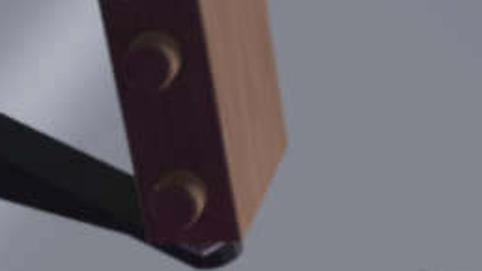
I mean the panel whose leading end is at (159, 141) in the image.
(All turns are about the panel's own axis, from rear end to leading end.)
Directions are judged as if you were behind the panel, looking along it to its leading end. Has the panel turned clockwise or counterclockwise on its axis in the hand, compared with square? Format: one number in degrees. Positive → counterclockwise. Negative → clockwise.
4.4

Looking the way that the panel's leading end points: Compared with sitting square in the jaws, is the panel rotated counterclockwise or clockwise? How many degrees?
Counterclockwise, 4.4 degrees

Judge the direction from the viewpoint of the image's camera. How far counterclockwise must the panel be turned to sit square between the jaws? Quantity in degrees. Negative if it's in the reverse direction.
4.4

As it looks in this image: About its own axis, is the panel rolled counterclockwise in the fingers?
No
